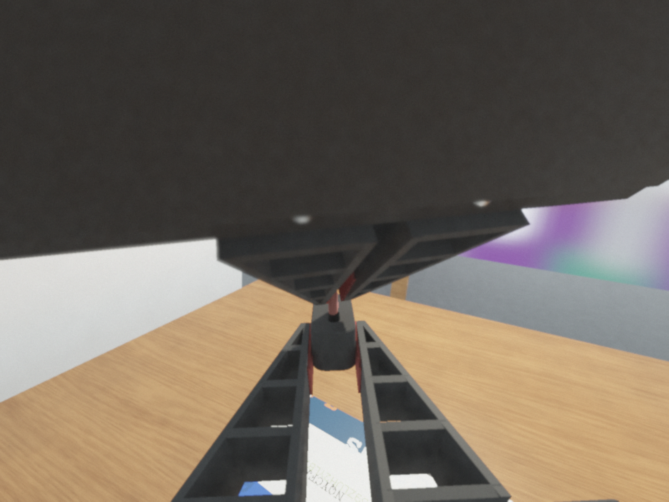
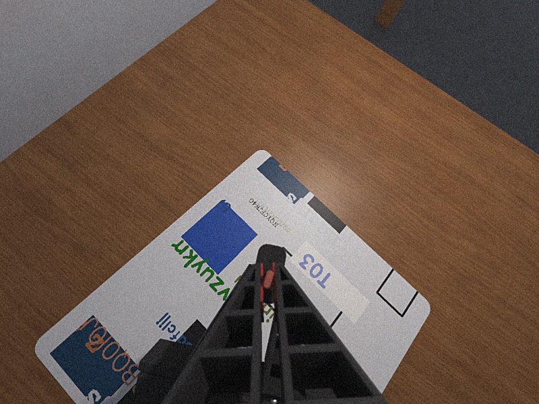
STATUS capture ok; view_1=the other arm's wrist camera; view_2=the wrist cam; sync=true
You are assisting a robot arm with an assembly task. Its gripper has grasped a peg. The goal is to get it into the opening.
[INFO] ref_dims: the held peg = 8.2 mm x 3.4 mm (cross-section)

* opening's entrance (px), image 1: (333, 316)
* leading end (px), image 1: (333, 310)
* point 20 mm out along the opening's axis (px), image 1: (332, 267)
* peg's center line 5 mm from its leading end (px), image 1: (332, 299)
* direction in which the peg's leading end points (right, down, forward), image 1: [0.04, 0.96, 0.29]
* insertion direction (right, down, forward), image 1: [0.03, 0.96, 0.28]
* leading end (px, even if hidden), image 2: (268, 278)
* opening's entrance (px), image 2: (267, 281)
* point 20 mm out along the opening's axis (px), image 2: (268, 283)
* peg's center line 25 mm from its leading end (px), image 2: (268, 279)
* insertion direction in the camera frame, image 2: [-0.03, 0.28, 0.96]
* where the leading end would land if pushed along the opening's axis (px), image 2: (268, 278)
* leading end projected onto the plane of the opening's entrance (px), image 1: (333, 314)
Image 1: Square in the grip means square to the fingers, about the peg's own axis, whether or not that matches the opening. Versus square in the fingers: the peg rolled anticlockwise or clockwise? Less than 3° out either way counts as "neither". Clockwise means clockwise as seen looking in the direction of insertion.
clockwise
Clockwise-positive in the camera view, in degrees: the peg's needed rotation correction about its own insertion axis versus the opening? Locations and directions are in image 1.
-7°
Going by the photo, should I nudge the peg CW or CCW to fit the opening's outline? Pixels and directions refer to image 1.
Nudge it 7° CCW.
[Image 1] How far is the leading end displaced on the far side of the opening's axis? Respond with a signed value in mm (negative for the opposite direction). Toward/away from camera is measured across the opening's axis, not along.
1.8
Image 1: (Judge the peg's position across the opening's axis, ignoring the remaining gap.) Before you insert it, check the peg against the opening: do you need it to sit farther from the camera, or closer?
Closer
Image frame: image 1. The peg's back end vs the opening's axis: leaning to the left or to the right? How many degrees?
left, 1°
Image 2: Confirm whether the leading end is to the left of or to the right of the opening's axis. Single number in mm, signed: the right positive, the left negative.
0.3
